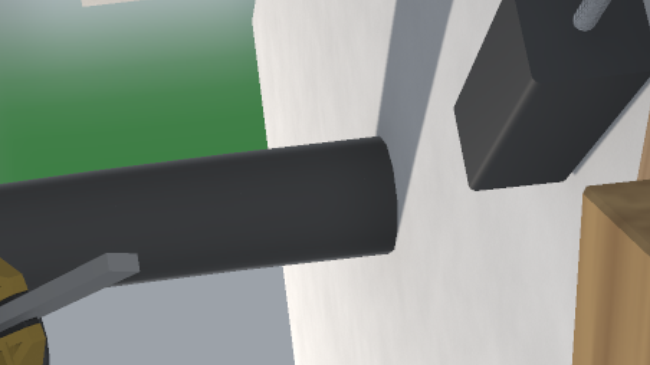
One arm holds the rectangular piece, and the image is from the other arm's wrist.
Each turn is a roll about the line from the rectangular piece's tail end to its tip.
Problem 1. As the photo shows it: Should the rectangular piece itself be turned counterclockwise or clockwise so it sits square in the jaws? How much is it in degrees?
counterclockwise, 15 deg
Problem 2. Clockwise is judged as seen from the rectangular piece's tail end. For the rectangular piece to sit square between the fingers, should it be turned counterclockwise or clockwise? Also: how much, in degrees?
clockwise, 15 deg
